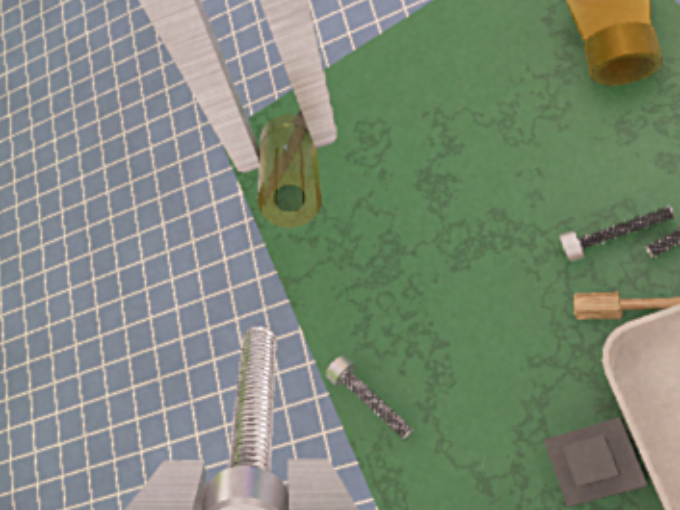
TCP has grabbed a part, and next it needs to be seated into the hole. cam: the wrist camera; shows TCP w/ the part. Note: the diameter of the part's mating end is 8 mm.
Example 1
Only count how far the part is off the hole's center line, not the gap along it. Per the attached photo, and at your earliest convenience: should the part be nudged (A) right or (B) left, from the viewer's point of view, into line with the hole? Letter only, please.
A
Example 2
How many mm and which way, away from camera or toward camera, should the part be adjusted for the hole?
3.4 mm toward the camera.
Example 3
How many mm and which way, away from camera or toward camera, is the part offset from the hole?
3.4 mm away from the camera.
